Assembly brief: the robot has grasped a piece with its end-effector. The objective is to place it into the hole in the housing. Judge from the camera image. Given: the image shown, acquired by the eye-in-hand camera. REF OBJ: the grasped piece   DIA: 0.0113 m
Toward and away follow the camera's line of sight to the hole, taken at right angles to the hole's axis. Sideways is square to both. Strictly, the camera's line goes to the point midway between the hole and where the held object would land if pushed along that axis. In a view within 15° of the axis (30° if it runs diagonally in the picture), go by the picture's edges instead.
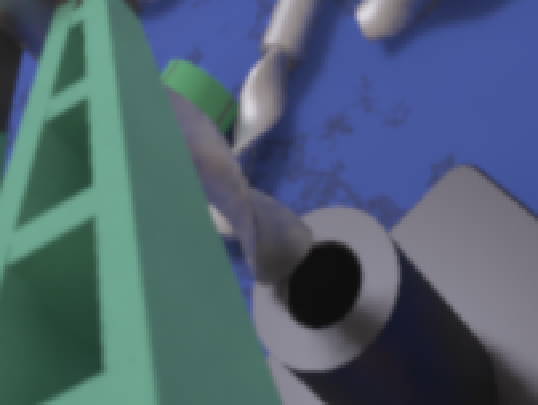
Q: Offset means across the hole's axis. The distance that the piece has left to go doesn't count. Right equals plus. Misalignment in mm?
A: -1.2 mm
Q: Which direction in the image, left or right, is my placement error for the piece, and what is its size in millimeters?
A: Left, 1.2 mm
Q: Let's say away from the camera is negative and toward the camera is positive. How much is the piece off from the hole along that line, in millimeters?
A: -6.3 mm
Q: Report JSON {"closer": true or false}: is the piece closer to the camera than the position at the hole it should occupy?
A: {"closer": false}
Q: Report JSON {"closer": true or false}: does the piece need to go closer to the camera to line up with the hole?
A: {"closer": true}
